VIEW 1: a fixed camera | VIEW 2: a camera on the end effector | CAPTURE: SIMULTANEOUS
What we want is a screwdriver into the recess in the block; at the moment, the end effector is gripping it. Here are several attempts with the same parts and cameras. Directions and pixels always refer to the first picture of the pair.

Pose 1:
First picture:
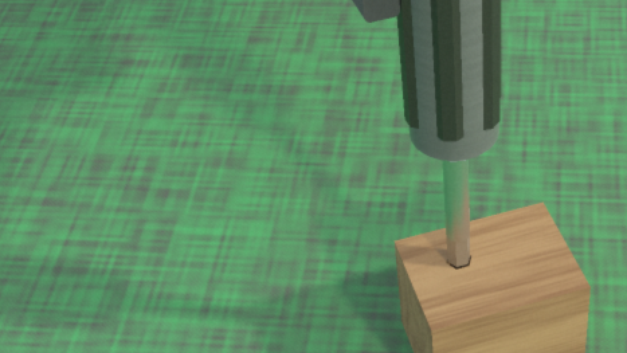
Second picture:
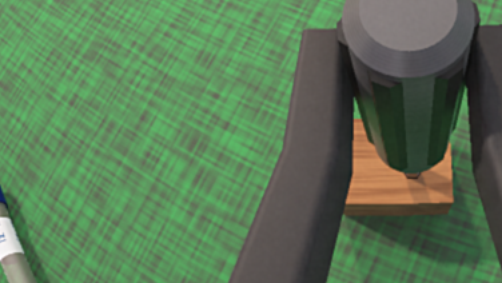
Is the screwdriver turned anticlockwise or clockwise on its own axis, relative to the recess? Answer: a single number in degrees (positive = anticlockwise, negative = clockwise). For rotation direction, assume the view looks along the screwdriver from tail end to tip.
0
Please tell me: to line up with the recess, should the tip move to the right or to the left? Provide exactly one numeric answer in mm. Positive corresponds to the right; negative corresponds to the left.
0.0
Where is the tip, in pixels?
x=458, y=259

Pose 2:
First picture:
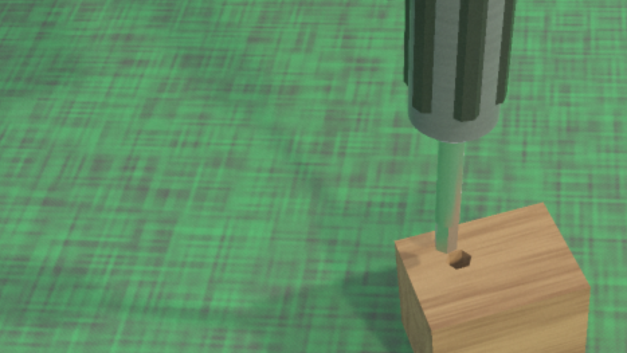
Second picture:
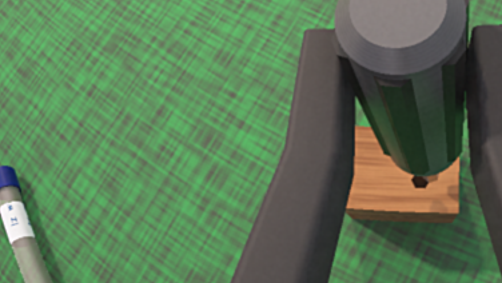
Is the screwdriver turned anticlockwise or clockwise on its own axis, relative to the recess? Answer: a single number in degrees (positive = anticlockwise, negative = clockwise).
18
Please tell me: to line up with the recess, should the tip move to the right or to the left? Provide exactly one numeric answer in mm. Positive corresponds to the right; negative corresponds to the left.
3.3
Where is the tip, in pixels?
x=445, y=246

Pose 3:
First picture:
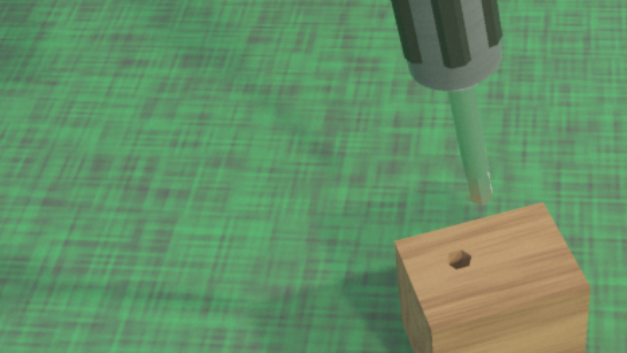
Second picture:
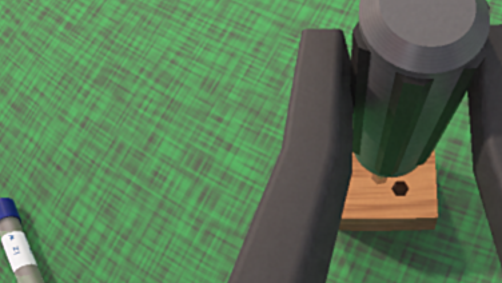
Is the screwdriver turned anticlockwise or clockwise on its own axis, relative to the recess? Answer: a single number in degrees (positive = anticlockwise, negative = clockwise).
13
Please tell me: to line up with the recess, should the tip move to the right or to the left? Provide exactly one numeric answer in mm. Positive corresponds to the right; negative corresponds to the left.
-6.3
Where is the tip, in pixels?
x=482, y=197
